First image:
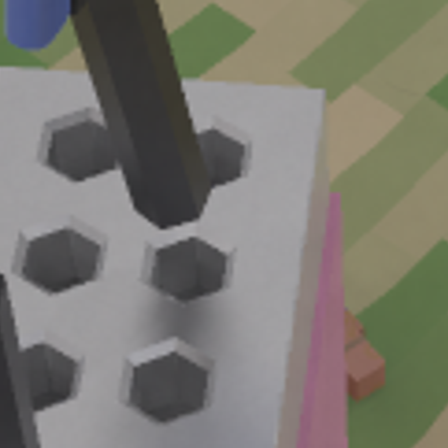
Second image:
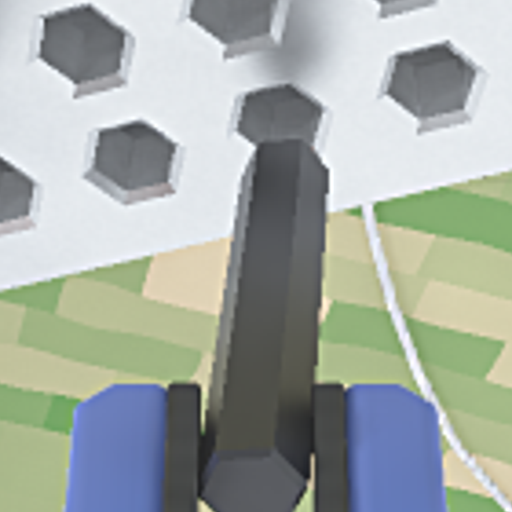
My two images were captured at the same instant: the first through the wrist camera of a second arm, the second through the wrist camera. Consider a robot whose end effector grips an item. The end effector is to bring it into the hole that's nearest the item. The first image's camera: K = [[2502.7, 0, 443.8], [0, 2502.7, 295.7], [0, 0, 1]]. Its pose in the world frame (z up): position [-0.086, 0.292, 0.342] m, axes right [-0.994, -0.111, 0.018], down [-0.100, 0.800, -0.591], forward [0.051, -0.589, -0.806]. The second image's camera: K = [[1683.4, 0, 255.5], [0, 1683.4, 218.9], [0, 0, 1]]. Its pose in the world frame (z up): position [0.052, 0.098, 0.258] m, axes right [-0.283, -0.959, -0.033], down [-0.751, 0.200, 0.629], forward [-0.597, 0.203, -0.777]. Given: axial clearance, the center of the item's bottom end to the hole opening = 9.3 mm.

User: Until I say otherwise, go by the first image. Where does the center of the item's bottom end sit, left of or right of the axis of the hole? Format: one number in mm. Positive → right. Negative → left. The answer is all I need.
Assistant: -0.8
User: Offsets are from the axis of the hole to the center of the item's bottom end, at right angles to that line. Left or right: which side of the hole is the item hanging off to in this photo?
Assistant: left
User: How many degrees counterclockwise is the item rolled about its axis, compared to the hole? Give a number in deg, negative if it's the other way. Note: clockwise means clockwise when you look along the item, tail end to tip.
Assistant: -10
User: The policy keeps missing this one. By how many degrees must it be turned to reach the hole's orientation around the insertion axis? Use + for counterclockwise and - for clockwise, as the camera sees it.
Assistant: 10°
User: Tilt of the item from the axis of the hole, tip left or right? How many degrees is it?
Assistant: 7° right
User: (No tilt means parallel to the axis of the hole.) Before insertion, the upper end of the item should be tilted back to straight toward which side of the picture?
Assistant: Right
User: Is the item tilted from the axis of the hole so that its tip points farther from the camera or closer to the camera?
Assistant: closer
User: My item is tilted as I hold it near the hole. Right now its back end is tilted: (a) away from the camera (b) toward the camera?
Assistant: a
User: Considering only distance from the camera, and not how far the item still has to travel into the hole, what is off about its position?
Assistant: It is too far from the camera
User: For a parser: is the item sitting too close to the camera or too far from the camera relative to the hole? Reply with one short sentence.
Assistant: It is too far from the camera.
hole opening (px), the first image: (188, 263)
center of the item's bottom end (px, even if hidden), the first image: (174, 202)
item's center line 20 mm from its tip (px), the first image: (136, 79)
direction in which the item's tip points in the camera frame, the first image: [0.11, 0.60, 0.79]
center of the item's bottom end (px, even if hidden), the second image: (285, 171)
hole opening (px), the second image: (279, 126)
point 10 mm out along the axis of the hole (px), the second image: (277, 187)
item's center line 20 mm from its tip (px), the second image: (272, 287)
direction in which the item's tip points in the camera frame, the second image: [0.07, -0.53, 0.85]
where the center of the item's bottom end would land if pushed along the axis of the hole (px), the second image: (287, 115)
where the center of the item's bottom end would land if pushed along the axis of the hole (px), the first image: (180, 254)
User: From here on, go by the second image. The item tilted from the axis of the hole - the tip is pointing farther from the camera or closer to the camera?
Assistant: farther
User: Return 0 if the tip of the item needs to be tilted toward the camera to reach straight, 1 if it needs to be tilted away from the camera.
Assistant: 0
